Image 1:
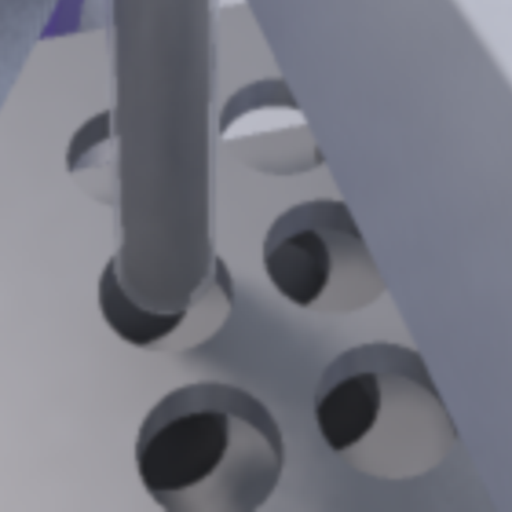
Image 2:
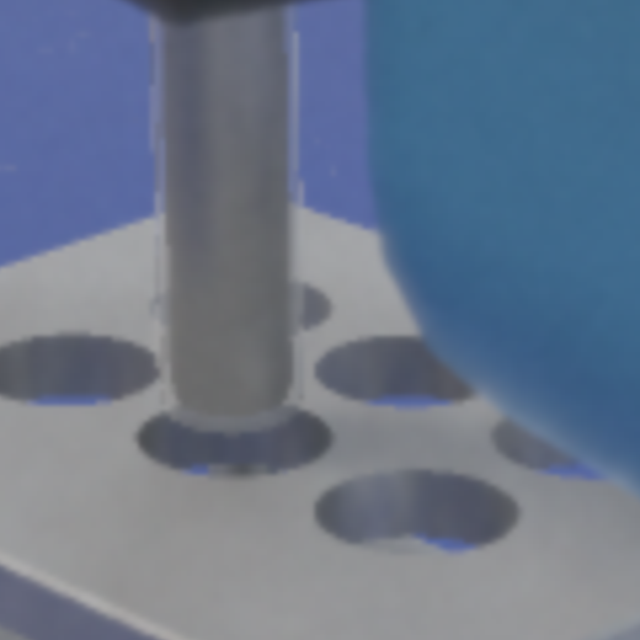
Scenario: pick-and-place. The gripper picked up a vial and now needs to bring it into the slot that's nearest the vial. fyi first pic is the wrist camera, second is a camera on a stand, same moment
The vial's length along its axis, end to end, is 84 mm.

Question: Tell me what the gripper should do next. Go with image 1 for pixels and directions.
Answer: It's lined up and straight, so guide it straight in.
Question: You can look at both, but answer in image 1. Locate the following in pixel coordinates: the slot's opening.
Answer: (165, 290)
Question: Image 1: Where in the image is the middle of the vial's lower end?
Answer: (165, 274)
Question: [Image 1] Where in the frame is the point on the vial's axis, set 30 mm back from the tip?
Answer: (162, 23)
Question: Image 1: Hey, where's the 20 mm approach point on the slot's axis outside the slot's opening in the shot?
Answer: (164, 132)
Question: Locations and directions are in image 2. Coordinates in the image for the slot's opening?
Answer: (234, 437)
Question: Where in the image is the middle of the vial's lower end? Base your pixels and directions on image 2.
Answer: (231, 407)
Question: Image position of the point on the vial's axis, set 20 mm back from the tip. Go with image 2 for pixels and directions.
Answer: (224, 83)
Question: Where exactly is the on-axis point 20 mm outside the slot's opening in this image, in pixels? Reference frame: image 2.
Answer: (229, 113)
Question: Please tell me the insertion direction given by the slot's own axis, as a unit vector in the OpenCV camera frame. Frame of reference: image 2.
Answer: [0.03, 0.98, 0.19]
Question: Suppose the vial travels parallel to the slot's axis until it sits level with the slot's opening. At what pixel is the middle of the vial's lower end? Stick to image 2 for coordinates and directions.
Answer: (232, 435)
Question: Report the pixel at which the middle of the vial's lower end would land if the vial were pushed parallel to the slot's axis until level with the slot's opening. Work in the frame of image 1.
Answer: (165, 287)
